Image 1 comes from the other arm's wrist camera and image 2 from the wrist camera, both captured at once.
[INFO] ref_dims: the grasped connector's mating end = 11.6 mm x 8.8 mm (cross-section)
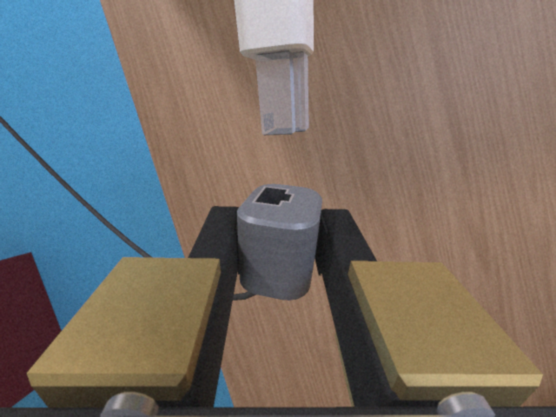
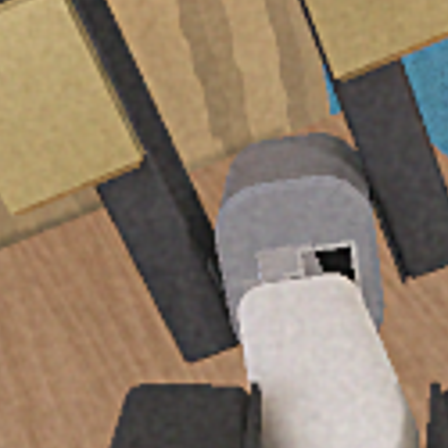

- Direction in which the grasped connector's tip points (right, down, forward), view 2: [-0.14, -0.48, 0.87]
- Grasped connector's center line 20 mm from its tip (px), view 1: (277, 26)

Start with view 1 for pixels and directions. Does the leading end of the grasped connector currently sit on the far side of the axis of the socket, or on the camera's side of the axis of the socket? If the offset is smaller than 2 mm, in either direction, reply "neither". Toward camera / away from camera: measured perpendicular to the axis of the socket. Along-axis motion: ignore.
Camera's side

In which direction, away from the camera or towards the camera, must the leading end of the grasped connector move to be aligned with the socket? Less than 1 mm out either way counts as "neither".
Away
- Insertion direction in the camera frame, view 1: [-0.04, 0.90, 0.44]
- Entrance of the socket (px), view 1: (271, 195)

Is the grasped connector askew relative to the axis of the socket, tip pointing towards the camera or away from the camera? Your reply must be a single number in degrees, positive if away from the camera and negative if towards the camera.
-2

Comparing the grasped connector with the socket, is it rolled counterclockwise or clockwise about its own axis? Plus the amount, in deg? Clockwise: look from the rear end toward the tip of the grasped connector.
Clockwise, 1°
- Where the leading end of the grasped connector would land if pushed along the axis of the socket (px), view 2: (291, 234)

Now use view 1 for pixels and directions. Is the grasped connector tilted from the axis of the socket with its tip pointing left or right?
Right

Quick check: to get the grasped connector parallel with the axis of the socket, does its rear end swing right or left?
Right

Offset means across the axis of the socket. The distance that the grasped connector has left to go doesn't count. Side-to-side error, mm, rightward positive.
2.4 mm

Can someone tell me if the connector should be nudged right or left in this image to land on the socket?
It should be nudged left.
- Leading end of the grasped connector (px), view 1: (283, 131)
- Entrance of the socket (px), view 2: (331, 289)
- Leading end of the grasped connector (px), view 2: (290, 291)
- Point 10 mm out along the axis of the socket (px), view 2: (333, 317)
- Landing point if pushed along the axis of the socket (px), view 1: (279, 210)

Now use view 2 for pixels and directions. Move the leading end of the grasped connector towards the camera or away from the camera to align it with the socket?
Away

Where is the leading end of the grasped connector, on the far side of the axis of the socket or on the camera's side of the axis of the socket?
Camera's side
